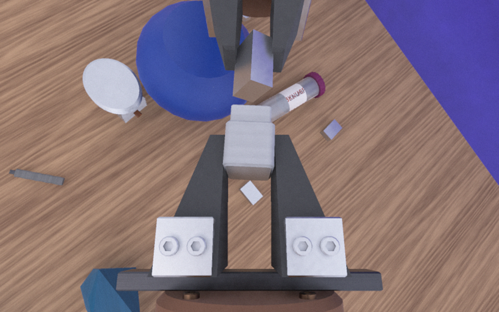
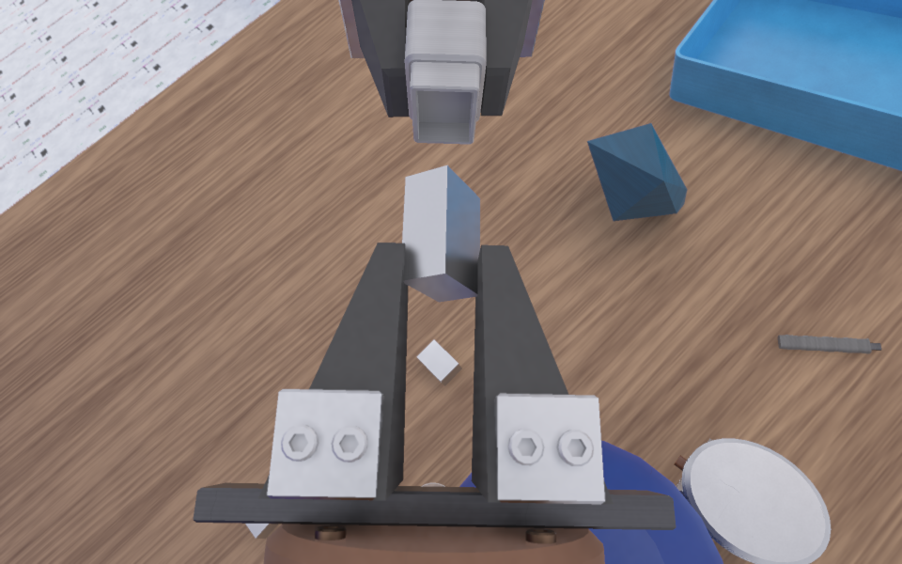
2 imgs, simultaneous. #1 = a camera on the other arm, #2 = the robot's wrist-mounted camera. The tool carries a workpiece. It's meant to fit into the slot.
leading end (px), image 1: [251, 91]
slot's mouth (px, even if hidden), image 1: [251, 116]
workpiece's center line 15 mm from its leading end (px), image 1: [253, 62]
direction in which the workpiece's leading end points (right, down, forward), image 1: [-0.05, 0.95, -0.29]
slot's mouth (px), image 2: [444, 118]
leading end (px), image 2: [444, 187]
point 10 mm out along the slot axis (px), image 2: [443, 155]
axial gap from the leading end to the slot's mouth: 15 mm
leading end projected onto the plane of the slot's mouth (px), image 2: [445, 134]
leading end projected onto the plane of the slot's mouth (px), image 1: [250, 122]
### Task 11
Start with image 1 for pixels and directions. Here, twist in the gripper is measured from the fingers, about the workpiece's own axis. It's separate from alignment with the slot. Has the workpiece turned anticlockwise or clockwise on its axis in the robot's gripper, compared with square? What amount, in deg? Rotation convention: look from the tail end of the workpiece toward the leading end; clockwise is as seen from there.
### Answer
30° anticlockwise
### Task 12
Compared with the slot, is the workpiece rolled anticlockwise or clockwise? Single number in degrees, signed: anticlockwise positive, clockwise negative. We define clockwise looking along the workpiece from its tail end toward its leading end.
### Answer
30
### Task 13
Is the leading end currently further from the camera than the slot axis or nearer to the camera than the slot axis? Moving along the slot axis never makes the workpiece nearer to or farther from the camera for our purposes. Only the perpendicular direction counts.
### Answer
further
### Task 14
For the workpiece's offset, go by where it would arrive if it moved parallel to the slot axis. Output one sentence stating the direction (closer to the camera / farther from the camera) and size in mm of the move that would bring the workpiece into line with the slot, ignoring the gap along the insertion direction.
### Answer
Move it 6 mm closer to the camera.
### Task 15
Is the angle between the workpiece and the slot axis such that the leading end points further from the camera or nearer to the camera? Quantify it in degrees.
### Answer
0°
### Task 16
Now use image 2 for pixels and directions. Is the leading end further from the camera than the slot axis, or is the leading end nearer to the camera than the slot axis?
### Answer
further
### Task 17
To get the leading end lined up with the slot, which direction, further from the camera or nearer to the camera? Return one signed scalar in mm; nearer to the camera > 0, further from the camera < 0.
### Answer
6
